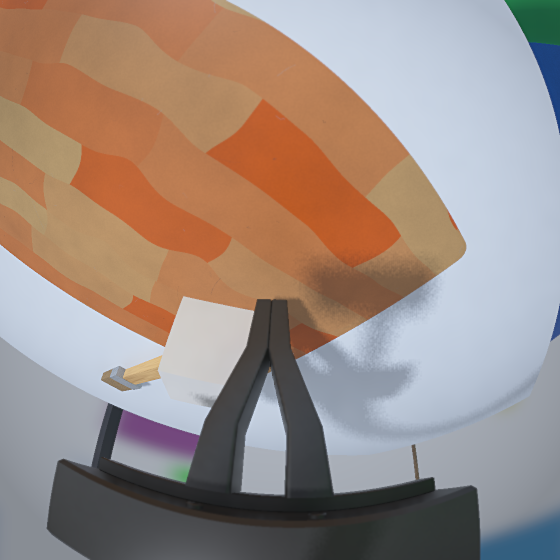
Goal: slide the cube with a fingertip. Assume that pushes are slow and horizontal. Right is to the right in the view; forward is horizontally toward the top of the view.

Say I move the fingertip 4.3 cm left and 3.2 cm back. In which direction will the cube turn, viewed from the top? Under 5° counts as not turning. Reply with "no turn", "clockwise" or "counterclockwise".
counterclockwise

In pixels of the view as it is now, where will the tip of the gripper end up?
(204, 341)

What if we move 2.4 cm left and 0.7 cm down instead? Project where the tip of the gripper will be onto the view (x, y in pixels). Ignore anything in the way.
(228, 300)

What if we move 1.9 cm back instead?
(273, 334)

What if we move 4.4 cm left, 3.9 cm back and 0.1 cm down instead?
(205, 345)

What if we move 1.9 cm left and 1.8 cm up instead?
(228, 342)

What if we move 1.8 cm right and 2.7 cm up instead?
(310, 362)

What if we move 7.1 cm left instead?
(144, 305)
